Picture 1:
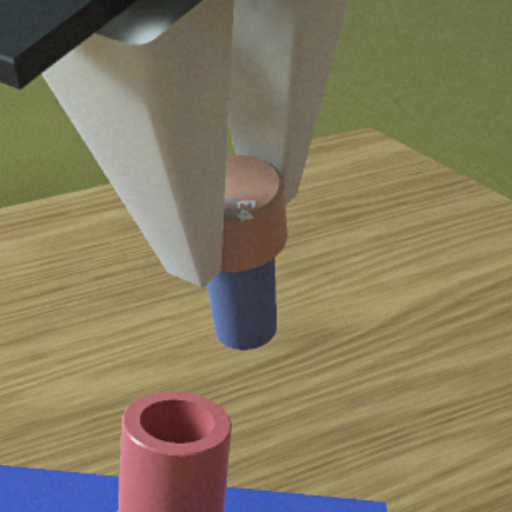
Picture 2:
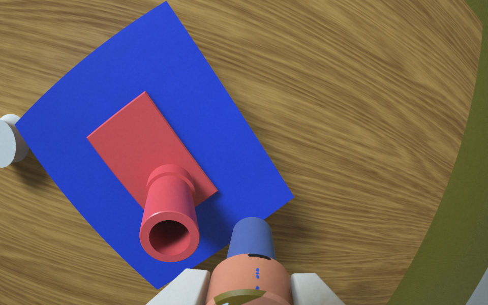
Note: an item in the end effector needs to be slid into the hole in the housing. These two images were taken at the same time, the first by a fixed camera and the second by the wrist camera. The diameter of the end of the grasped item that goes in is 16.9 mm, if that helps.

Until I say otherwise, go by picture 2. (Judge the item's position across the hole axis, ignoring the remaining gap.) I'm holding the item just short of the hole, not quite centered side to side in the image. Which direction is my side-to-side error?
Rightward.

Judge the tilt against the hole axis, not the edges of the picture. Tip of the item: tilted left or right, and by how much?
Right by 17°
